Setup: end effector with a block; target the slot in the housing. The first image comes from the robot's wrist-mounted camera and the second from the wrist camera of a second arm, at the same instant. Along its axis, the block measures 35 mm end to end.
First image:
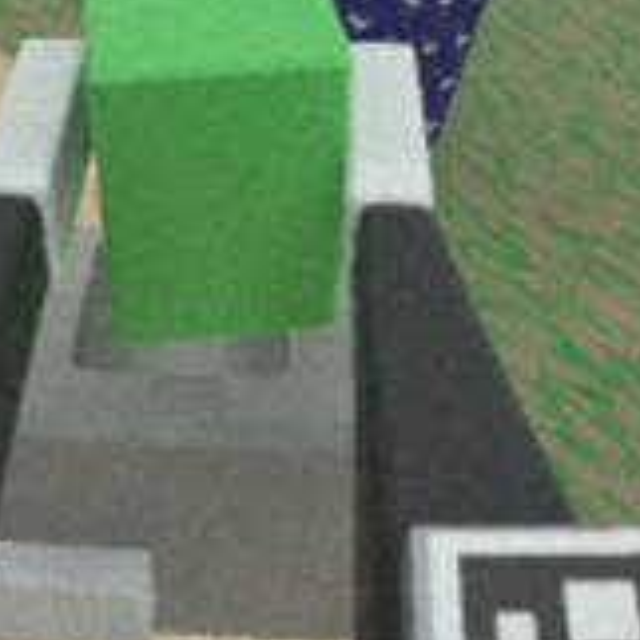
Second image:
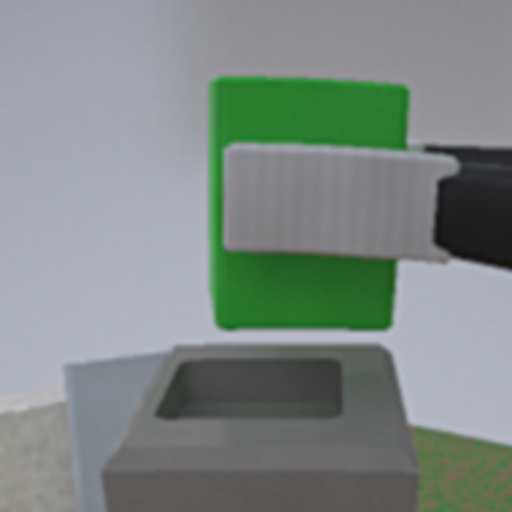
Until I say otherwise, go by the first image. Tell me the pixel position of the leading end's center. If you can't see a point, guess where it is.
[215, 265]
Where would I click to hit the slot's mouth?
[186, 302]
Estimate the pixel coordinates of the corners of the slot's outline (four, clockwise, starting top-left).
[98, 235], [293, 242], [290, 378], [66, 369]
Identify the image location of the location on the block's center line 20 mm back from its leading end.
[212, 124]
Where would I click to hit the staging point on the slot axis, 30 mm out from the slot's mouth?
[180, 97]
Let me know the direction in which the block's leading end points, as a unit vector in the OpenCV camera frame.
[0.03, 0.78, 0.63]
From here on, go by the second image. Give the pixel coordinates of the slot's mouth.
[254, 385]
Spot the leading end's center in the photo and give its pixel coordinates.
[294, 307]
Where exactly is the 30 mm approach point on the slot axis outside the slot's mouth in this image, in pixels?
[245, 187]
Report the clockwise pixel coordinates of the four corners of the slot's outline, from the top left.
[181, 359], [341, 358], [344, 419], [150, 420]
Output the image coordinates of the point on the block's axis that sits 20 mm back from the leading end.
[298, 177]
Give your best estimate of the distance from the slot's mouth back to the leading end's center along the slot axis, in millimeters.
11.0
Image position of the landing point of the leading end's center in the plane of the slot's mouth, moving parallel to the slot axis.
[295, 375]
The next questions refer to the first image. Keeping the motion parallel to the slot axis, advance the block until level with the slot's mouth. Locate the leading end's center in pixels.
[216, 335]
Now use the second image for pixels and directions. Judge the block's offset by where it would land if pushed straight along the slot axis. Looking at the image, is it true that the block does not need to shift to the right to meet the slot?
Yes
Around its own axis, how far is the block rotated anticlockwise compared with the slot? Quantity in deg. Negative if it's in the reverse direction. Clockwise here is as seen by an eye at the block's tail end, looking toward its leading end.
10
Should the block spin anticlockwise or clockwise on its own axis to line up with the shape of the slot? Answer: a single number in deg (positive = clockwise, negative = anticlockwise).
10
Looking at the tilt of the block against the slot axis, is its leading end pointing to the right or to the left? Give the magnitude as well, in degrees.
3 degrees left
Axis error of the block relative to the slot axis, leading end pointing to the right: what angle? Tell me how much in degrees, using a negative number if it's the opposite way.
-3
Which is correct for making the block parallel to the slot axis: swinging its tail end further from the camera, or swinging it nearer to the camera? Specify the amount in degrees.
1 degree further
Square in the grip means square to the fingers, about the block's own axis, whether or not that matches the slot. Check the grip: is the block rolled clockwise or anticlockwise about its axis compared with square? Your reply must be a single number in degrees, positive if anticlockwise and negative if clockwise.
10
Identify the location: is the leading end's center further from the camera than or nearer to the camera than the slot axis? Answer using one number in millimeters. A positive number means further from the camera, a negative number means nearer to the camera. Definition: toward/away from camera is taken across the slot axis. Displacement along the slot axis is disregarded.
3.7
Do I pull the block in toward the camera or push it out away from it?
Pull it in toward the camera, 3.7 mm.
